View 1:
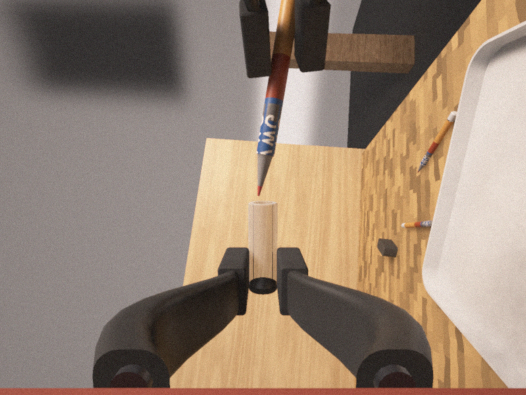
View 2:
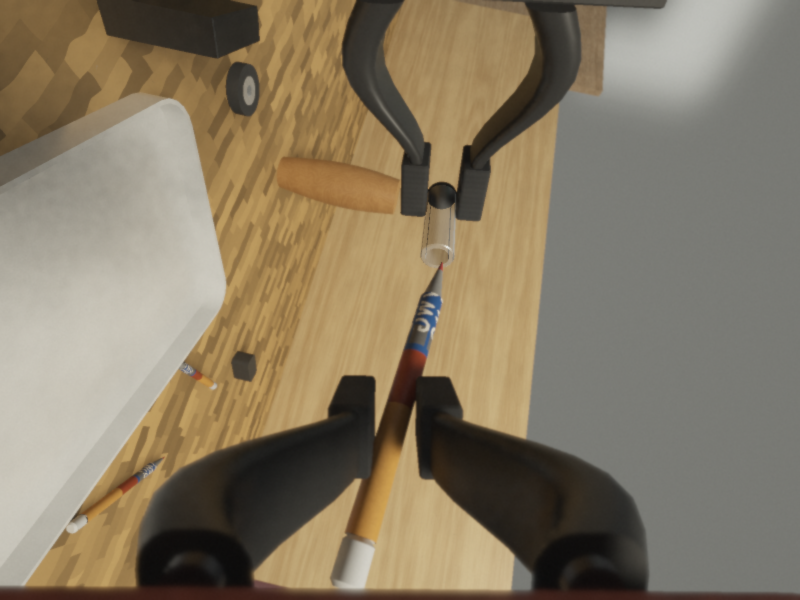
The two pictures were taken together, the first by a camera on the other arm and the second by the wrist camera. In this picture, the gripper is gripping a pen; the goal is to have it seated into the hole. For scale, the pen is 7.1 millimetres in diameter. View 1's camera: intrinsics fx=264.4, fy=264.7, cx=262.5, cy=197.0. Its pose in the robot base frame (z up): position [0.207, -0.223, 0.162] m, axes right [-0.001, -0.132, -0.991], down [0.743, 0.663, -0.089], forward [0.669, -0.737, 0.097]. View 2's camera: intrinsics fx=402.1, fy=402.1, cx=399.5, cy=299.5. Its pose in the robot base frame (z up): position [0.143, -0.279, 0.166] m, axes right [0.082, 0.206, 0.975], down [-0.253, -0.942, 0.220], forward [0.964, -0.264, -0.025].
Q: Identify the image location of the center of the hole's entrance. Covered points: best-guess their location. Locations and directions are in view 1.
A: [263, 202]
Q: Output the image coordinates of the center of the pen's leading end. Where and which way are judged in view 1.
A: [258, 196]
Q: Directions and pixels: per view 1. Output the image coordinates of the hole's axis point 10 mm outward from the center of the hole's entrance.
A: [263, 177]
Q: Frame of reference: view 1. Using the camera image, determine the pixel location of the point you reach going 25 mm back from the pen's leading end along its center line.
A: [268, 132]
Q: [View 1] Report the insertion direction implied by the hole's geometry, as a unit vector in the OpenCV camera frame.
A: [0.00, 0.99, 0.11]
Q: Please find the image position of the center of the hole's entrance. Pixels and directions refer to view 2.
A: [437, 257]
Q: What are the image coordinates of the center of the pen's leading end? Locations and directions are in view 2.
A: [442, 262]
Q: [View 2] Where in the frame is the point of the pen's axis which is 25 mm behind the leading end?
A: [424, 322]
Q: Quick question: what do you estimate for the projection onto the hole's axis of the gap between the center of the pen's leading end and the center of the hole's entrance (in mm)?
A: 3 mm
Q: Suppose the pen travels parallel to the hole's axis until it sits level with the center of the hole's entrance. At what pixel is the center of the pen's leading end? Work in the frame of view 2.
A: [442, 257]
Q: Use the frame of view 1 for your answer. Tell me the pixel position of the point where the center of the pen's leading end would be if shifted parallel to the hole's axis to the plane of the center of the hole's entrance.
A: [258, 202]
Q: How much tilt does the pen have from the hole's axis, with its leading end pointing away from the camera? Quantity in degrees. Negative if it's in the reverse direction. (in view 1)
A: -1
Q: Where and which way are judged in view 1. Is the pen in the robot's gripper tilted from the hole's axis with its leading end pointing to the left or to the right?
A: left
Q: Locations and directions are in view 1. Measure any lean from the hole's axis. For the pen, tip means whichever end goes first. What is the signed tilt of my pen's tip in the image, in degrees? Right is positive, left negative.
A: -9°
